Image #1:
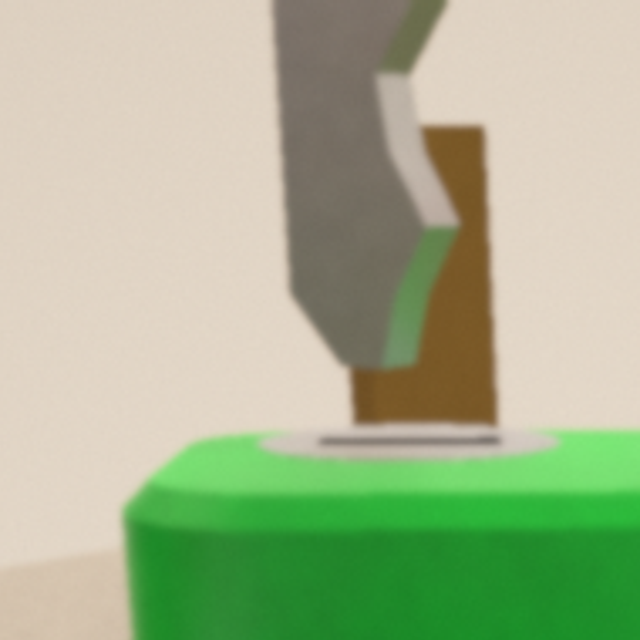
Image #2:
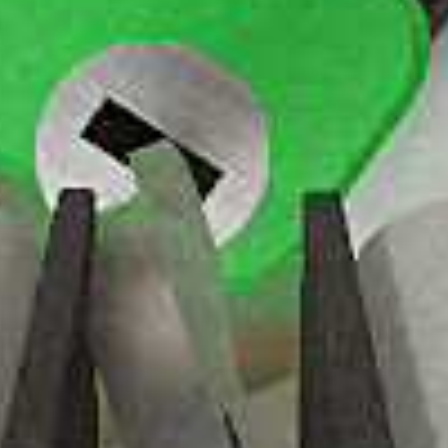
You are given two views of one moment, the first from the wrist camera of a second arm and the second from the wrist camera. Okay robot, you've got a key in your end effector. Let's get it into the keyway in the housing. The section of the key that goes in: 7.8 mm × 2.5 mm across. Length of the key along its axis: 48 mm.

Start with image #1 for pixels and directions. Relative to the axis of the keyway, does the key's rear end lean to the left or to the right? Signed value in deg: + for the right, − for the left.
-1
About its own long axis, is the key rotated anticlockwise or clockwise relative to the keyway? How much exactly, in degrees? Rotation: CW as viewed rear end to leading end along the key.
35 degrees clockwise
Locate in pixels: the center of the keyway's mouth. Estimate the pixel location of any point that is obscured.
(410, 442)
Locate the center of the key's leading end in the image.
(377, 365)
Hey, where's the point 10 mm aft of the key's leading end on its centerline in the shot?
(367, 124)
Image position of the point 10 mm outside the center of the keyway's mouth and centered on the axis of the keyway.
(404, 209)
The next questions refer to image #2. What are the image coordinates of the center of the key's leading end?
(171, 182)
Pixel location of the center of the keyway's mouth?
(152, 154)
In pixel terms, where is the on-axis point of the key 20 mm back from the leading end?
(181, 285)
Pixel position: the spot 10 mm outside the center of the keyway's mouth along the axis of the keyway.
(149, 202)
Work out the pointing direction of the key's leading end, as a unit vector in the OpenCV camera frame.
[-0.03, -0.27, 0.96]
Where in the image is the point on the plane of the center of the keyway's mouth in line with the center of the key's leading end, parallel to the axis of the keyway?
(172, 166)
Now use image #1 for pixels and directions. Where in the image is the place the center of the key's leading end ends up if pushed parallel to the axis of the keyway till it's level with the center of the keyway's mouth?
(380, 442)
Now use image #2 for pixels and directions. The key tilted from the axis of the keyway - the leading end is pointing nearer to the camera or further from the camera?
Further
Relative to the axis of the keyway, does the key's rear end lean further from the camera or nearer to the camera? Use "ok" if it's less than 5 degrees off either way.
ok
